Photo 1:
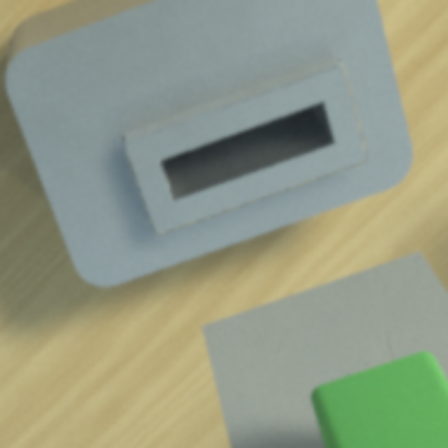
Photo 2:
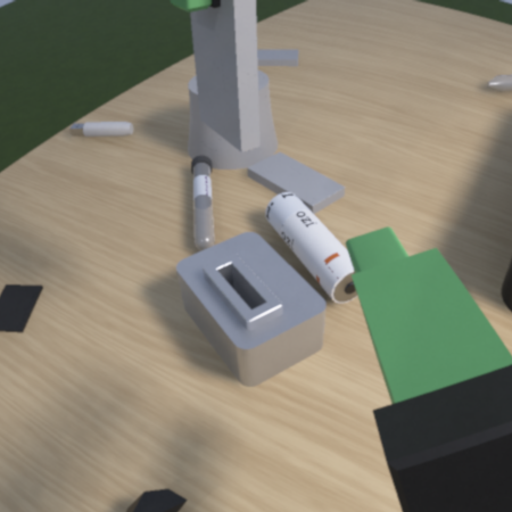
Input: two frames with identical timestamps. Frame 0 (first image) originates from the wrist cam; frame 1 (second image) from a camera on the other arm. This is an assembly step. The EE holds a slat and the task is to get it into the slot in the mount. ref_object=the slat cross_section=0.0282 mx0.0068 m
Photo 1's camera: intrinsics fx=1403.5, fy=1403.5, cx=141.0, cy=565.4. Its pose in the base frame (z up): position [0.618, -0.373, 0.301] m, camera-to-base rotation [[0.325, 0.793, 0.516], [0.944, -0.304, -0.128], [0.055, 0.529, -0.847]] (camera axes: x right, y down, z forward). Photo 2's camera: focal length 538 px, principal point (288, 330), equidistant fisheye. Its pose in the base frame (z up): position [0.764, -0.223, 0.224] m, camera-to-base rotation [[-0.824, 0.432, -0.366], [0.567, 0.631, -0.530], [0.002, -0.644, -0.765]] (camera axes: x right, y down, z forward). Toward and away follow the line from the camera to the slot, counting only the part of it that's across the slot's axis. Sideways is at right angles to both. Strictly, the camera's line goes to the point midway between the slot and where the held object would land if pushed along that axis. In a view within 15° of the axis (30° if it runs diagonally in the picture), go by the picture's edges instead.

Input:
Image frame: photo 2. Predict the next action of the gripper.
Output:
It's lined up and straight, so slide it straight in.
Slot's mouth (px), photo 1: (247, 152)
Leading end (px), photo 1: (316, 312)
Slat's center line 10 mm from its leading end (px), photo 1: (329, 343)
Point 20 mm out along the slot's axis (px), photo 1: (262, 188)
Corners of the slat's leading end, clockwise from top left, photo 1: (201, 325), (419, 250), (431, 299), (217, 371)
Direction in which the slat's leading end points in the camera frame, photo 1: [-0.05, -0.53, 0.85]
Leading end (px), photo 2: (228, 132)
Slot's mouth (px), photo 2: (240, 284)
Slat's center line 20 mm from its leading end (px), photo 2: (225, 78)
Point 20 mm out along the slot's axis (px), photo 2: (237, 248)
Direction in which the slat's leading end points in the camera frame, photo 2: [0.00, 0.64, 0.76]
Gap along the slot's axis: 71.8 mm
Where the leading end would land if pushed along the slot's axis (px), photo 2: (241, 285)
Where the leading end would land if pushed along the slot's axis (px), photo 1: (248, 152)
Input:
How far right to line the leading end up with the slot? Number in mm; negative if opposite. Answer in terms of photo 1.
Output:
-0.1
